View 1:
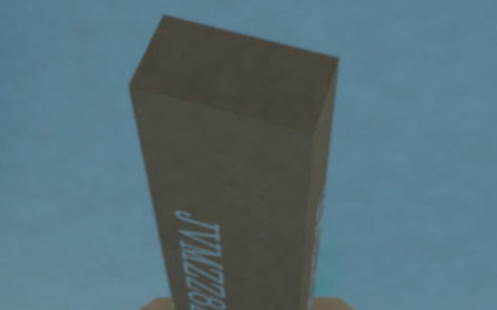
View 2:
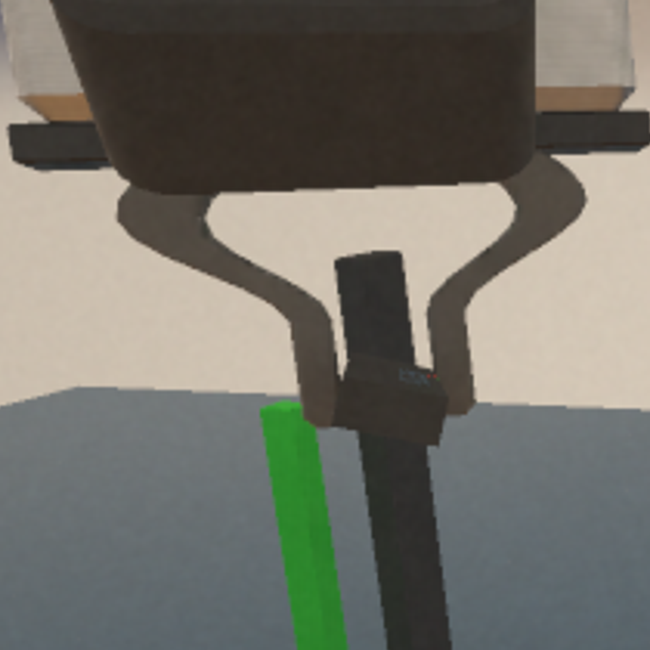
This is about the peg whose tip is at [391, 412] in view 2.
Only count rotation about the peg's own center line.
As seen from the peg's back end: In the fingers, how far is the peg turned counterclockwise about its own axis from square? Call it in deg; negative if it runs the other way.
+18
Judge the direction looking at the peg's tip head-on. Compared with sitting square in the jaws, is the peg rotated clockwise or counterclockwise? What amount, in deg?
18° clockwise
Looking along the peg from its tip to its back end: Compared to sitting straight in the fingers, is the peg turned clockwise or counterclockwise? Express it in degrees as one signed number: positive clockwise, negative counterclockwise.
+18
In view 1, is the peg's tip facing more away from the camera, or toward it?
Toward
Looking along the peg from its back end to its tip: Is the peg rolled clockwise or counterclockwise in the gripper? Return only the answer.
Counterclockwise
